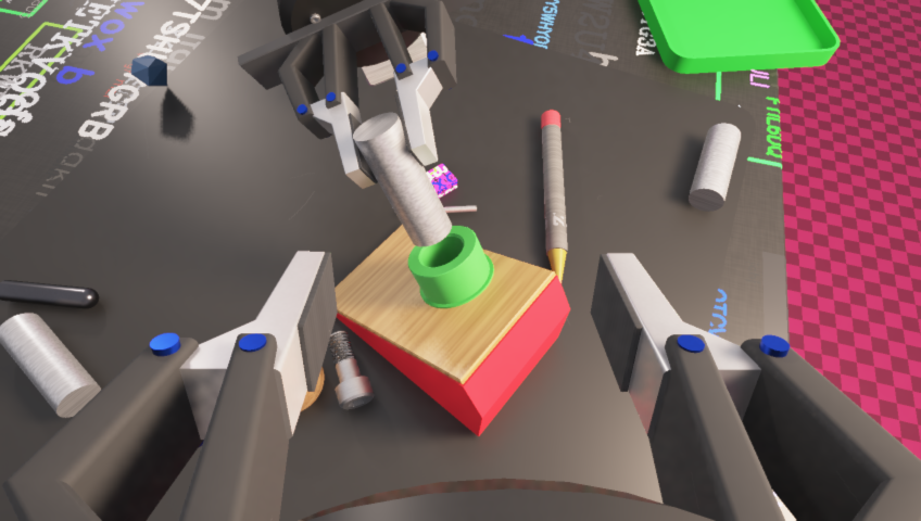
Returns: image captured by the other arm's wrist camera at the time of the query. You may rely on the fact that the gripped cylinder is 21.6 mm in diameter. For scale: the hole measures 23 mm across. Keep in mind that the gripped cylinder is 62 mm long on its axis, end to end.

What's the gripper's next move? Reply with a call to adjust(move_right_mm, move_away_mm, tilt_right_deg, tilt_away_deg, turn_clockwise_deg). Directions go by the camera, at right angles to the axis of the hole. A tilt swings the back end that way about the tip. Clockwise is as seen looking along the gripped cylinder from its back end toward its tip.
adjust(0.2, -0.2, 0, 0, 0)
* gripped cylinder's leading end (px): x=431, y=232
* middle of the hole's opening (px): x=441, y=249
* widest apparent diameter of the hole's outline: 45 px
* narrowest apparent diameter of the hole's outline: 26 px
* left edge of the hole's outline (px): x=421, y=260
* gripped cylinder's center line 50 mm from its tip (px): x=387, y=148
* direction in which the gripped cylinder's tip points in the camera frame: [0.37, 0.71, 0.60]
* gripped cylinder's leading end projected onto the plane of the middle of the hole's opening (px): x=440, y=250
